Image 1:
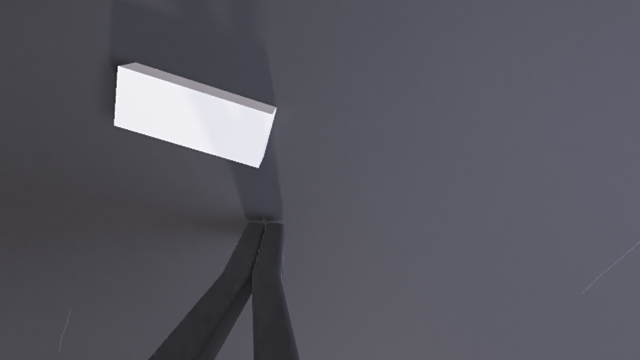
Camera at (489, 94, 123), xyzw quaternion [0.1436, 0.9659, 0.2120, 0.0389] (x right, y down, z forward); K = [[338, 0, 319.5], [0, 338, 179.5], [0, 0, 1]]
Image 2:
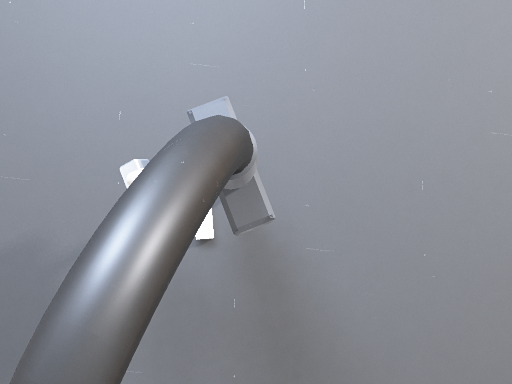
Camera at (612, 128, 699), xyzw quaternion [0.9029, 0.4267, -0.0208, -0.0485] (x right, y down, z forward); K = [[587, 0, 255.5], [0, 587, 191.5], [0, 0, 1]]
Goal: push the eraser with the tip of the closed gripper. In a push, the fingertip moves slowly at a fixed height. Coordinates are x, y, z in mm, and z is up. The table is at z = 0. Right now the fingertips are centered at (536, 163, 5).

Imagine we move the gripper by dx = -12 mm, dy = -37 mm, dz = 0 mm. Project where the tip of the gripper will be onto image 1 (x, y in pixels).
(261, 144)

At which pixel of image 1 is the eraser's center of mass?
(198, 116)

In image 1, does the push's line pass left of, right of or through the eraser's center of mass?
Right of it

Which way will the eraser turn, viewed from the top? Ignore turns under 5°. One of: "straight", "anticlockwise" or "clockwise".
anticlockwise
